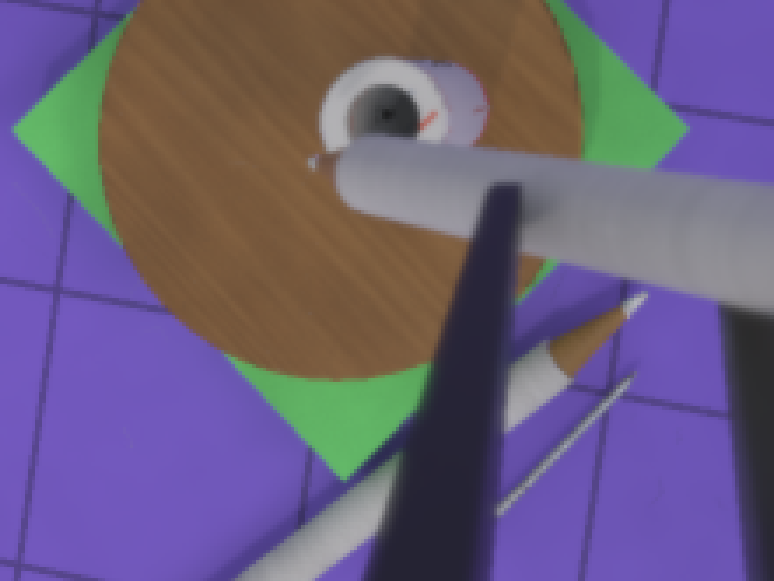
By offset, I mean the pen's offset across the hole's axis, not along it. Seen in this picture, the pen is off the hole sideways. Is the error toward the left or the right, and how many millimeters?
Toward the left, 8 mm
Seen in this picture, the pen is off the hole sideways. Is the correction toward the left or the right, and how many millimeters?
Toward the right, 8 mm
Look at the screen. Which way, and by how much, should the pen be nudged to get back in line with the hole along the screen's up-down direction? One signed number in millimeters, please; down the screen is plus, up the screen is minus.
-5 mm
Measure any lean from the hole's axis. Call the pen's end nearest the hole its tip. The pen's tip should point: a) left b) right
b
